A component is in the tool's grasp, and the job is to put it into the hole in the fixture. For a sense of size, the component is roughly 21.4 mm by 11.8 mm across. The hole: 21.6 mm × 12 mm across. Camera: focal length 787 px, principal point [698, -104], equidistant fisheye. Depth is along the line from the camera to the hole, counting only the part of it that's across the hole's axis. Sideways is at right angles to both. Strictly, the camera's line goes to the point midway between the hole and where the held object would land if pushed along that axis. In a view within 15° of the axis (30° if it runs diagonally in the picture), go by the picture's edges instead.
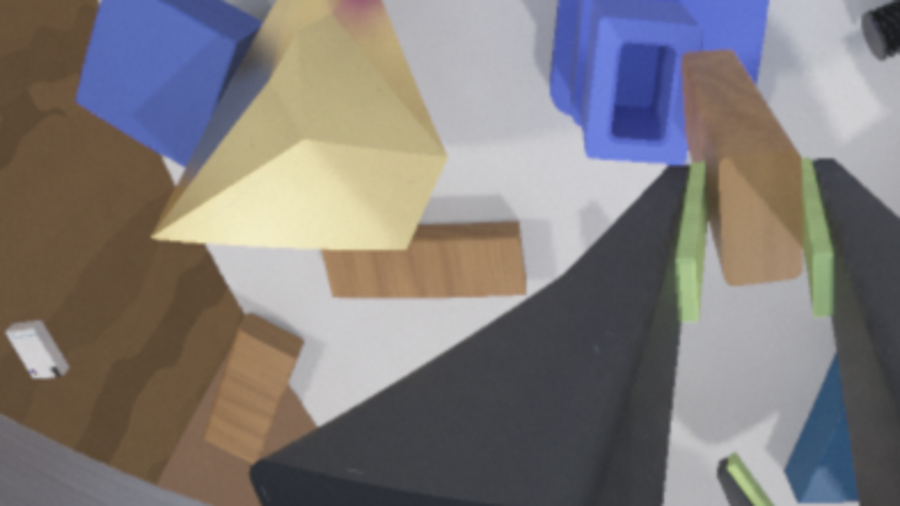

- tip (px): [710, 98]
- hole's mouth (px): [644, 94]
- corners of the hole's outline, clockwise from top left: [621, 42], [678, 48], [665, 143], [610, 139]
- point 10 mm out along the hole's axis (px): [649, 109]
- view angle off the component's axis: 19°
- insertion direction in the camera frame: [-0.18, -0.06, 0.98]
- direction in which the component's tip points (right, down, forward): [-0.11, -0.05, 0.99]
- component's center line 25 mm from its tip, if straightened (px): [737, 138]
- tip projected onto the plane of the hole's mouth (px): [710, 97]
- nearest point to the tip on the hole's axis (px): [644, 95]
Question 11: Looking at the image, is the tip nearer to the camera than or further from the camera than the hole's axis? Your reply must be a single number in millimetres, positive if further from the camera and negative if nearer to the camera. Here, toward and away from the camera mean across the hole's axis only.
+7
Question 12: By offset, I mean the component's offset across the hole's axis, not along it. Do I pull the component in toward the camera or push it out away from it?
Pull it in toward the camera, 7 mm.
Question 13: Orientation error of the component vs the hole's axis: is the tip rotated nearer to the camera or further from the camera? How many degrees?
3° further
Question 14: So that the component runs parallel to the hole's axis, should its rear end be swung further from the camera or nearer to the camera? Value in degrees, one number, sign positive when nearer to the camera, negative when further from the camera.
-3
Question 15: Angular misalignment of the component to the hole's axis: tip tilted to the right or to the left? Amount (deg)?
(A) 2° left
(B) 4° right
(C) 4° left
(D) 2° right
B
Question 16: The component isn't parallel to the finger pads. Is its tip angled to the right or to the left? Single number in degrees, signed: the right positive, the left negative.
-9
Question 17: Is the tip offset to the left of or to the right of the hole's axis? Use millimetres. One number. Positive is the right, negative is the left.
+12
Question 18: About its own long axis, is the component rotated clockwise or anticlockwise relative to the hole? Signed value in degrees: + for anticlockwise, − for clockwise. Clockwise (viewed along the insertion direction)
+11
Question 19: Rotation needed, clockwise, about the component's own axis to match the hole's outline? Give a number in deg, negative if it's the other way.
+11
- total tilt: 5°
